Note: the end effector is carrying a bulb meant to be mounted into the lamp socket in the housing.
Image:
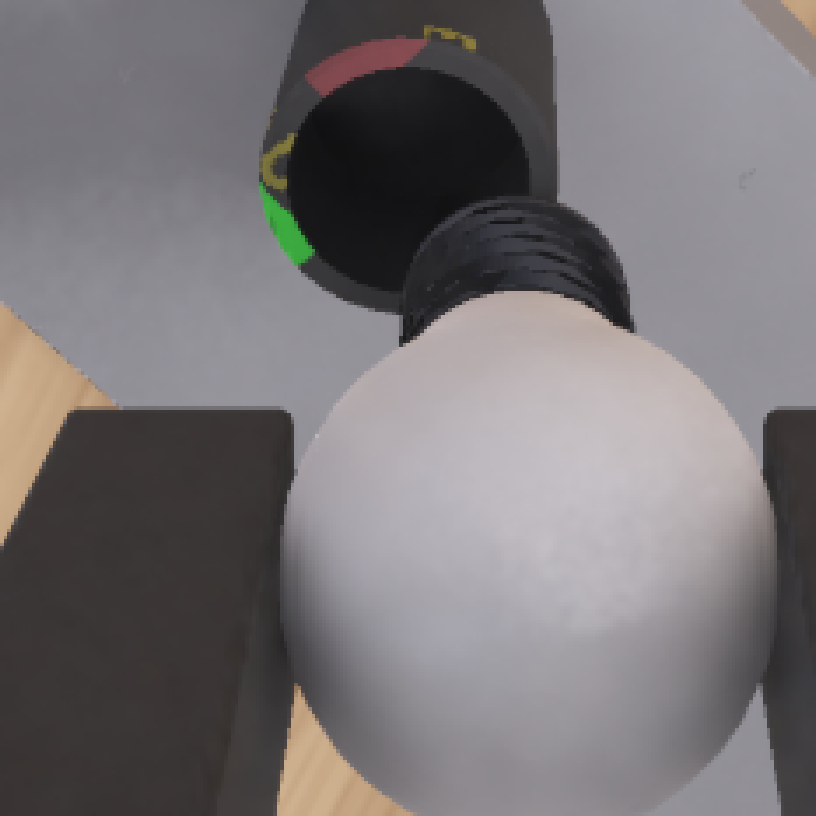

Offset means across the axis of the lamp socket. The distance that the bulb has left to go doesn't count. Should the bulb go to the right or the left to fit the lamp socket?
It should go to the left.
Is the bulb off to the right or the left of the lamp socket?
It's off to the right.
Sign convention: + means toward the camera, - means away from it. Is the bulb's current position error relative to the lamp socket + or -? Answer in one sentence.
The error is -.
